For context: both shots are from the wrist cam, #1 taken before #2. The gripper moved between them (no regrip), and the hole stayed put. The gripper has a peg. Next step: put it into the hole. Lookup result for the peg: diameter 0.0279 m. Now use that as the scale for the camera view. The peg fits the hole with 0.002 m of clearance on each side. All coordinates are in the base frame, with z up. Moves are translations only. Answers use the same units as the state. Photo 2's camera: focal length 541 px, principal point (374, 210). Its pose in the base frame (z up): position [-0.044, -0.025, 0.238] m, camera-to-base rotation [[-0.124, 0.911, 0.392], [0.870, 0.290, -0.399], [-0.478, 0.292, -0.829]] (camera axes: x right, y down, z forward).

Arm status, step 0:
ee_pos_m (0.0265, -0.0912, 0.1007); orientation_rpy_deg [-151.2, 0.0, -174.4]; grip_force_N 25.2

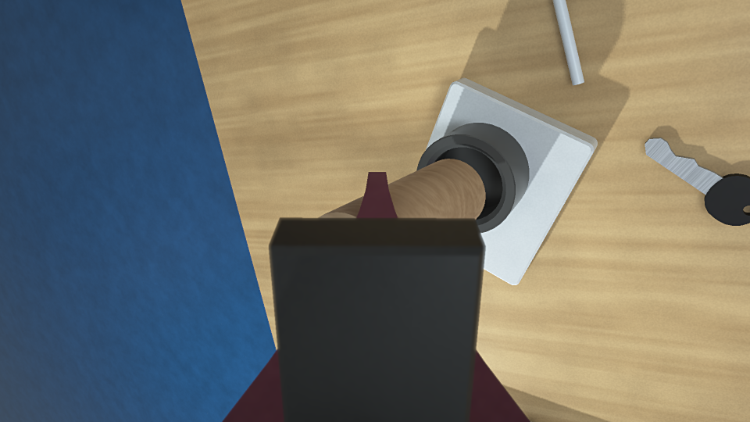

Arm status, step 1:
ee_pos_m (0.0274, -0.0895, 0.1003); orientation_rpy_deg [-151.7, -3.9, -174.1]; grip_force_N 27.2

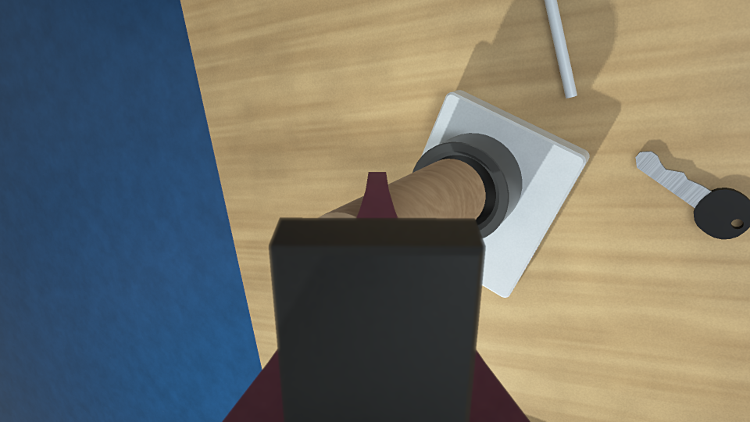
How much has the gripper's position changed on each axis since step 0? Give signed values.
(0.0009, 0.0017, -0.0004)
